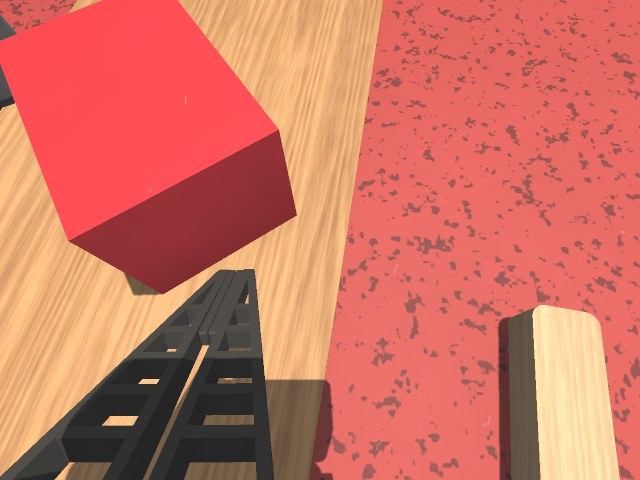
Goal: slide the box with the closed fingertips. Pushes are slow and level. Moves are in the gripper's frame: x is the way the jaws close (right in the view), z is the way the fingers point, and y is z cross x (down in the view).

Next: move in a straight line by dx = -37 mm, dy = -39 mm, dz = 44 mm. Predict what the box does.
It slides along with almost no turn.

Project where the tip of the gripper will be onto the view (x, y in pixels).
(160, 138)

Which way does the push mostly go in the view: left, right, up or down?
up

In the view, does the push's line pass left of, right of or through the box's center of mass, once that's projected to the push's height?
Through it

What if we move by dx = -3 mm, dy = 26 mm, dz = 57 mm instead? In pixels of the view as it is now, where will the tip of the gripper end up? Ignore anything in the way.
(264, 260)

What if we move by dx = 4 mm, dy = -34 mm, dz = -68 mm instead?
(86, 331)

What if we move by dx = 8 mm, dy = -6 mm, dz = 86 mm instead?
(286, 183)

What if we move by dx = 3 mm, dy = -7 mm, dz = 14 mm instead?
(251, 239)

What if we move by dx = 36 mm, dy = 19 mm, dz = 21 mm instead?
(343, 287)

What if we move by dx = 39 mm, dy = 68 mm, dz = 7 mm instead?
(351, 400)

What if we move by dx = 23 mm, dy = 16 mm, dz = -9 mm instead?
(307, 331)

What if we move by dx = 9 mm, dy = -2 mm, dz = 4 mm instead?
(265, 263)
